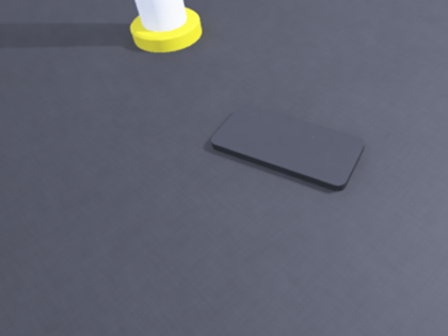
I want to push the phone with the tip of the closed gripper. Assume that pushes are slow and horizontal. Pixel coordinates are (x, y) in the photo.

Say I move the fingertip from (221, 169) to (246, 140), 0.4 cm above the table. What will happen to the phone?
It slides, and turns clockwise by about 20° (seen from above).
